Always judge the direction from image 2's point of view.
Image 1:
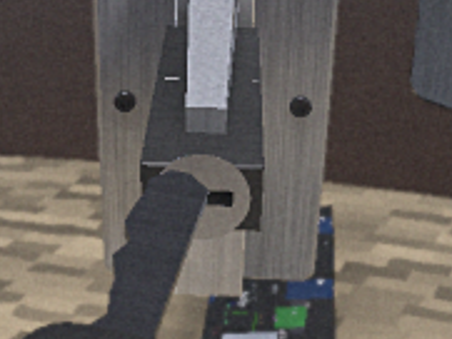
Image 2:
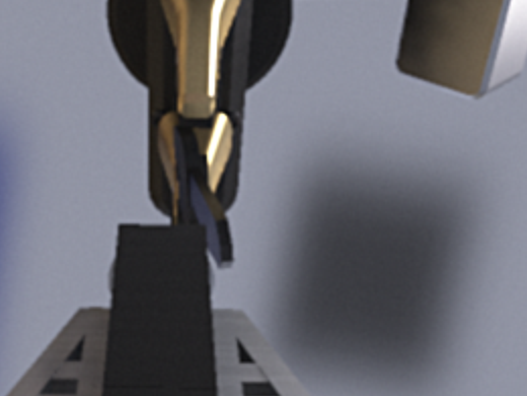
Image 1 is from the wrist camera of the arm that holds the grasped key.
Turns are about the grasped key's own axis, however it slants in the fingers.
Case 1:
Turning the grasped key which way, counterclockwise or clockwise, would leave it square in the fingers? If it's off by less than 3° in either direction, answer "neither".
clockwise
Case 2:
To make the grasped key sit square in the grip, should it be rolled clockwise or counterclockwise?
clockwise
